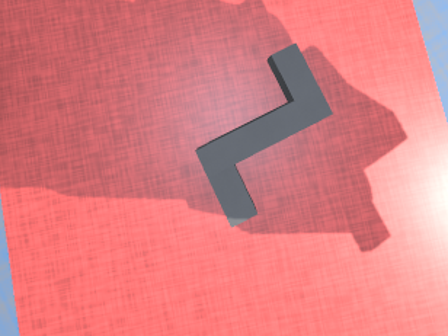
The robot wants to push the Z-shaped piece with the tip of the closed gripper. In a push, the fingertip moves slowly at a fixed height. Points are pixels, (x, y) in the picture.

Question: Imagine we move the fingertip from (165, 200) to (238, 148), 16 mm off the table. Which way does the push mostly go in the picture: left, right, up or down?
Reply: right

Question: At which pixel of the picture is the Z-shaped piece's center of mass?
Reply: (262, 131)

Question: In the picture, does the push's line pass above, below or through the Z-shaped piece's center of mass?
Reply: Through it

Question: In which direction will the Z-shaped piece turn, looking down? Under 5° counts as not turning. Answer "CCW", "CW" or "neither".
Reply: neither
